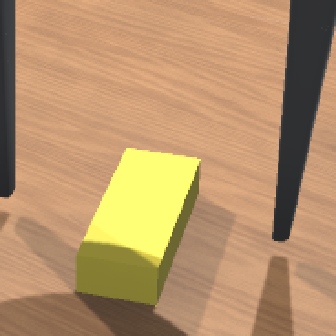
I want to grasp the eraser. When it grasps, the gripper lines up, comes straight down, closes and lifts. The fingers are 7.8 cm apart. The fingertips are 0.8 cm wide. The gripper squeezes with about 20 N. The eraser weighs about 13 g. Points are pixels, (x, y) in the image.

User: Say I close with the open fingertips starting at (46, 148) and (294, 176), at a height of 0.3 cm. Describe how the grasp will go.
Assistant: The fingers miss it, and close on air.
